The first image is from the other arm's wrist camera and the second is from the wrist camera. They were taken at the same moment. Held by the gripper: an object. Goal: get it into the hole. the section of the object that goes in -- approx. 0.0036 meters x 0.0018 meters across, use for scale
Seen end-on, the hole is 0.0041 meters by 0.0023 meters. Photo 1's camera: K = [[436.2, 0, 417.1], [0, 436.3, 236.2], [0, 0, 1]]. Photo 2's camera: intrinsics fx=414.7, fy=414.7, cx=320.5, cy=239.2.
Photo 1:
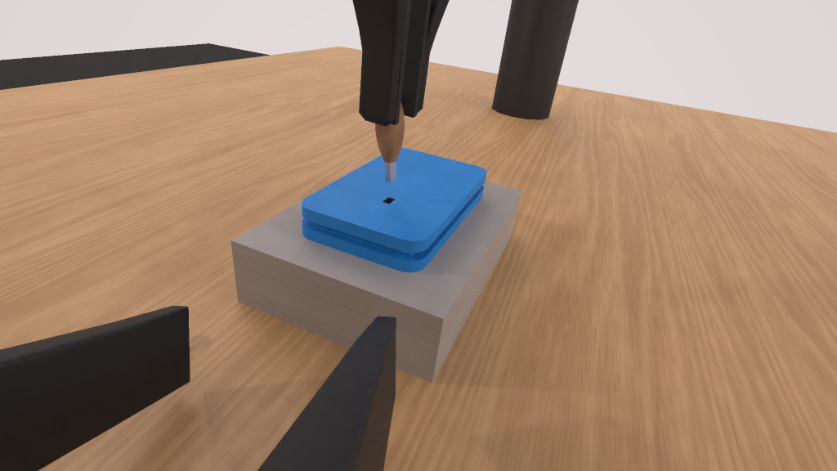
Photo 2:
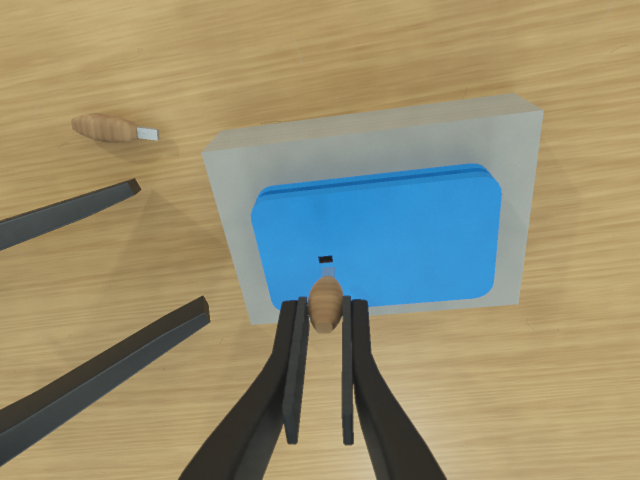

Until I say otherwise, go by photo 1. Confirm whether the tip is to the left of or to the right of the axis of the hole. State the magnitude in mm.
0 mm
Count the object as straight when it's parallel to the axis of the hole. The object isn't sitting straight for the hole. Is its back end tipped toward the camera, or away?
Away
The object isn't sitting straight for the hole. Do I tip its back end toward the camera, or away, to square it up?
Toward
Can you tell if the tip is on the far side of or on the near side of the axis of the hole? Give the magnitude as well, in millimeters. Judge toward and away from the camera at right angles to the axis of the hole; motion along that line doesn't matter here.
Far side, 1 mm
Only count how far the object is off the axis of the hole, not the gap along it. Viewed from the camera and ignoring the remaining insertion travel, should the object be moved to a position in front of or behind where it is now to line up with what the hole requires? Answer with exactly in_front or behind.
in_front
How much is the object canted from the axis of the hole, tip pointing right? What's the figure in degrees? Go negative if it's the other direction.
5.6
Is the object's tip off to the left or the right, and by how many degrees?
The right, 5.6°
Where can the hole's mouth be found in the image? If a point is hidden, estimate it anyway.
(388, 200)
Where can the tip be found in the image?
(391, 180)
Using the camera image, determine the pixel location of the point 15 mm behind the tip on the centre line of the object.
(390, 133)
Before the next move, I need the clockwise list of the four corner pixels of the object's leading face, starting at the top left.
(385, 182), (391, 178), (396, 179), (390, 183)
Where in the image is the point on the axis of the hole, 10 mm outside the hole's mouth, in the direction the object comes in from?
(391, 171)
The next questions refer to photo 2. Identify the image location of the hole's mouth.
(325, 259)
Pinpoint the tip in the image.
(328, 269)
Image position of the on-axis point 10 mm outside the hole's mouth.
(324, 278)
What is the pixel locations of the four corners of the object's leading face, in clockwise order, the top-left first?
(322, 267), (334, 266), (335, 272), (322, 272)
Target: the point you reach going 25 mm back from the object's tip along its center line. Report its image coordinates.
(324, 319)
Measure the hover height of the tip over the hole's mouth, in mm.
6 mm
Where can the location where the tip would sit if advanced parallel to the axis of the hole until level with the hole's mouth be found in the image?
(329, 258)
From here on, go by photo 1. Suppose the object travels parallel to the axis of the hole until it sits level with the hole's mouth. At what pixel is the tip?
(389, 198)
